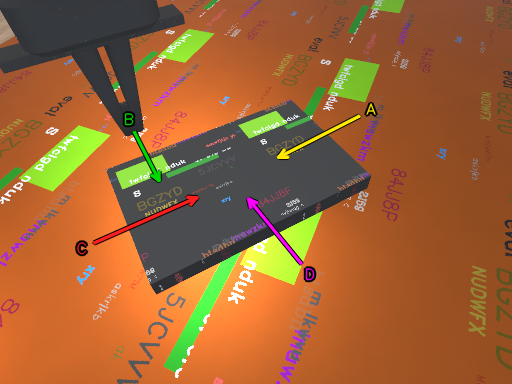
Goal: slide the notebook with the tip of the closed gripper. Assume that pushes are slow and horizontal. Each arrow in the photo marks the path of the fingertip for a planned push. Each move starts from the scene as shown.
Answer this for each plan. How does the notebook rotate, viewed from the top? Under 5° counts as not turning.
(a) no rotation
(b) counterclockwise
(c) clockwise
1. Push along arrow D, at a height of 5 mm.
a
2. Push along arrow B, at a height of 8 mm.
b
